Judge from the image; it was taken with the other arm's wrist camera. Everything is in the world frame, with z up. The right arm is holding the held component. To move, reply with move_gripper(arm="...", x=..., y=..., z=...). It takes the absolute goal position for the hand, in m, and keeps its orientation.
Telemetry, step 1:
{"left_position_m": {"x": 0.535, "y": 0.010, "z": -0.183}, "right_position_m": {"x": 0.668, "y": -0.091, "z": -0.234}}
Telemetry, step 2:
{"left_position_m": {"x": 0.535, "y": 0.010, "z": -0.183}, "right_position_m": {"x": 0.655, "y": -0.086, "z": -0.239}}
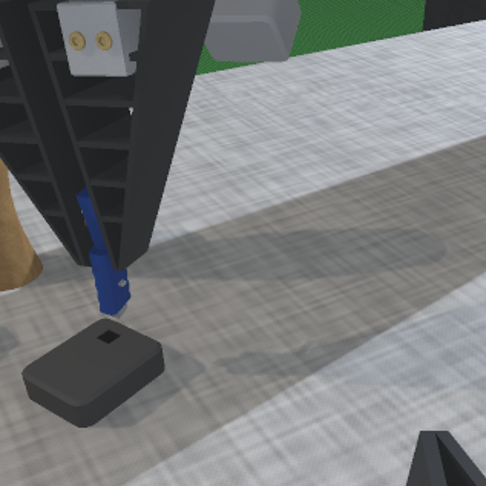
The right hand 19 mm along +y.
move_gripper(arm="right", x=0.655, y=-0.067, z=-0.239)
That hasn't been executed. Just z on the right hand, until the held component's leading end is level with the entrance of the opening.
move_gripper(arm="right", x=0.655, y=-0.086, z=-0.251)
